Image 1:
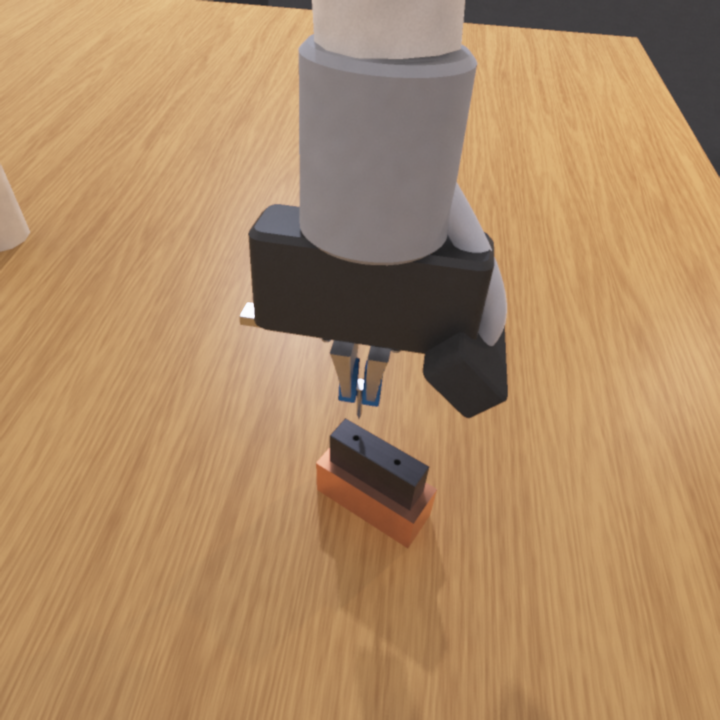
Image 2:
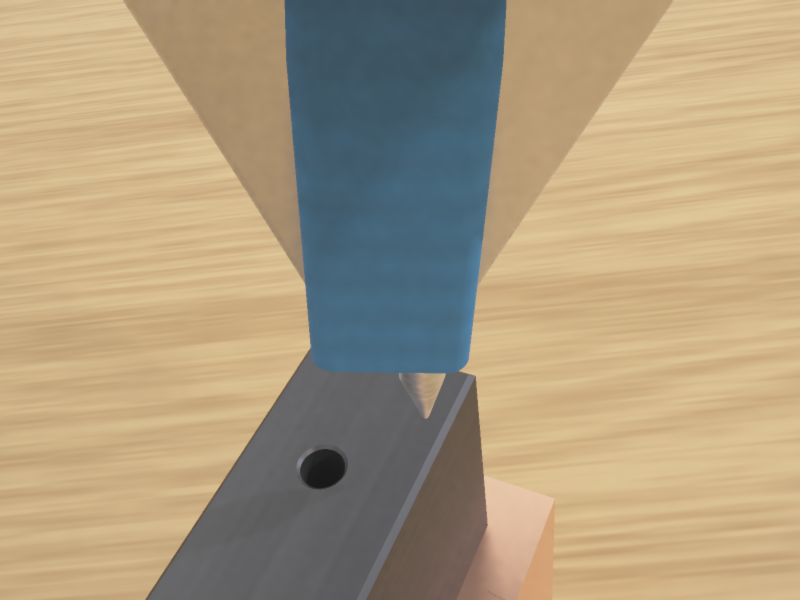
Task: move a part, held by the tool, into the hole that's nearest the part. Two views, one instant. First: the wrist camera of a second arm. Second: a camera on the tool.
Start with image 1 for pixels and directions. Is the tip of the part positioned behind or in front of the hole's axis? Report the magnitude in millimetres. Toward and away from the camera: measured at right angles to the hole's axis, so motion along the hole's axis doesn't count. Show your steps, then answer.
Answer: Image 1: leading end at (359, 419), hole at (356, 437)
Image 2: leading end at (425, 415), hole at (321, 466)
Let g be the gap along the axis, d the offset away from image 1's camera, and s the offset to the right in image 1
s ≈ 1.0 mm
In image 1 it looks 10.8 mm out along the axis: 0.58 g + 0.82 d = 10.8
In image 2 it looks 8.7 mm across the axis (right is positive): 0.98 d - 0.2 s = 8.7
Solving: g = 5.8 mm, d = 9.1 mm
Final answer: 9.1 mm behind

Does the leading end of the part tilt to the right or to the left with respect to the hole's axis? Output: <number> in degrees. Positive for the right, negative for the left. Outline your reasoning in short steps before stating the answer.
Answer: Leading end at (359, 419)
20 mm back along its center line: (359, 395)
If it were straight, that would be at (360, 397)
The difference has a component of 0.6 px to the left
At about 1.81 px/mm, that's 0.6 / 1.81 = 0.3 mm
Its top leans asin(0.3 / 20) = 1° that way, so its leading end points to the right
Final answer: +1

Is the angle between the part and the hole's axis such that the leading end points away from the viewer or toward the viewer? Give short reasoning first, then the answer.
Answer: If it were straight, the part would be seen about 37° from end-on
It's seen about 40° from end-on
Its top leans 40 - 37 = 3° away from the viewer, so its leading end points toward the viewer
Final answer: Toward

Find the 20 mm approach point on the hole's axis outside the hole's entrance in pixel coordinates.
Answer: (357, 416)

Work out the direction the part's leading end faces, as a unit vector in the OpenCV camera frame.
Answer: [-0.03, 0.71, 0.70]

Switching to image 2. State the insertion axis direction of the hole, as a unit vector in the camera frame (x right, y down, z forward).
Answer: [0.11, 0.68, 0.72]

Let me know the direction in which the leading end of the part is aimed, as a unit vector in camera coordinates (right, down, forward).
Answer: [0.07, 0.70, 0.71]

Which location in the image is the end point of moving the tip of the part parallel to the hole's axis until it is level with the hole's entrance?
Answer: (432, 458)

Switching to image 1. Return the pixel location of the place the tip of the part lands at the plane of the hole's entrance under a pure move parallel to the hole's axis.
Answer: (358, 425)

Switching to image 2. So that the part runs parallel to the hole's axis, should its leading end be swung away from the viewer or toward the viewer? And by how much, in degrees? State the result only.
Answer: 1° away
